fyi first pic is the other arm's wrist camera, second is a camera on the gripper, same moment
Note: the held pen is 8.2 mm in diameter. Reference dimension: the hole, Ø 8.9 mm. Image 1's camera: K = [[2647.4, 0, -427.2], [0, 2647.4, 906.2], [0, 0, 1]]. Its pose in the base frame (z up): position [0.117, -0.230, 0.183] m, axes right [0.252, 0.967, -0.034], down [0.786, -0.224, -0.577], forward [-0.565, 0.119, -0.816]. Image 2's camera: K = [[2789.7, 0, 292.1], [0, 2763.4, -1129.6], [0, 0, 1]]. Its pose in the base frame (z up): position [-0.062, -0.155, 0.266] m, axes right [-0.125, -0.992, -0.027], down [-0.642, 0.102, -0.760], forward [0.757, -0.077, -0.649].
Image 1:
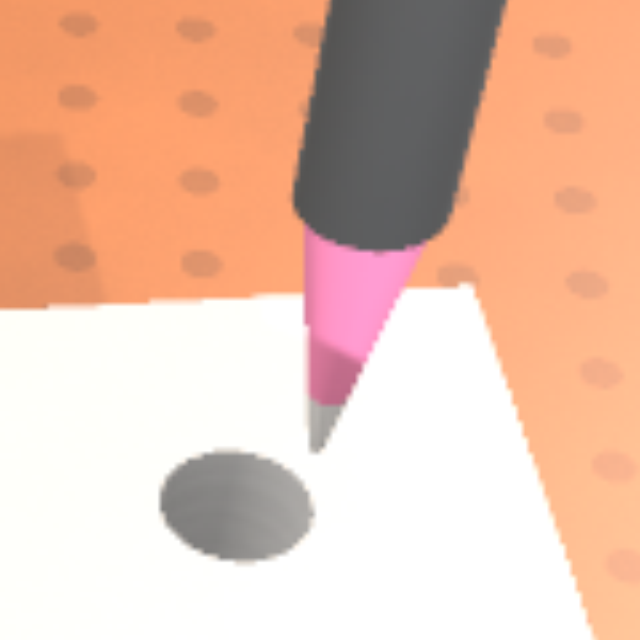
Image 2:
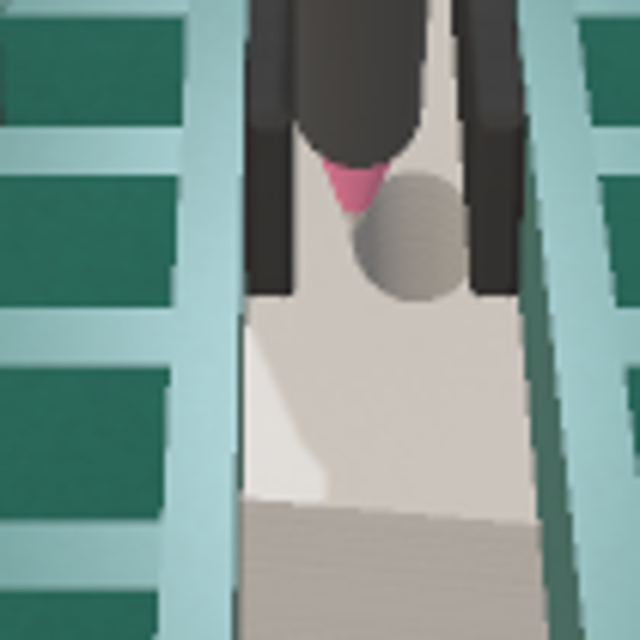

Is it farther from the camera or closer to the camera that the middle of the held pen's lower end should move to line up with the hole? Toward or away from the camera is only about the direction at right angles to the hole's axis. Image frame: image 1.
closer
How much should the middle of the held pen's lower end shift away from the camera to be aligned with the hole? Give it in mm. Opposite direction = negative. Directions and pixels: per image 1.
-2.4
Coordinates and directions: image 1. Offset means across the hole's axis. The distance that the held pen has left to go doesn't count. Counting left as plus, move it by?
3.6 mm
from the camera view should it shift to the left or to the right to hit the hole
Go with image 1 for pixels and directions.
to the left
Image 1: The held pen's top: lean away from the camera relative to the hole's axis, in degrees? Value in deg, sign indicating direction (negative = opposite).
0.1
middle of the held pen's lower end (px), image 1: (315, 447)
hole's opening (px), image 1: (236, 505)
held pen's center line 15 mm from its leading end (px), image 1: (362, 242)
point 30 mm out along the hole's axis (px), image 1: (340, 79)
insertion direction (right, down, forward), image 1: [0.03, 0.58, 0.82]
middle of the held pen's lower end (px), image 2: (353, 222)
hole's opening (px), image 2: (415, 235)
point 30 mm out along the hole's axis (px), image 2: (416, 25)
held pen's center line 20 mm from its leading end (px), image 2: (358, 89)
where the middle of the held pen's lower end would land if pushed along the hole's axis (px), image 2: (354, 244)
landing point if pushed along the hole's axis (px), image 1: (304, 490)
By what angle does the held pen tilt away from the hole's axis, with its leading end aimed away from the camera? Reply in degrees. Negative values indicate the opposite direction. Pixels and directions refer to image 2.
0.9
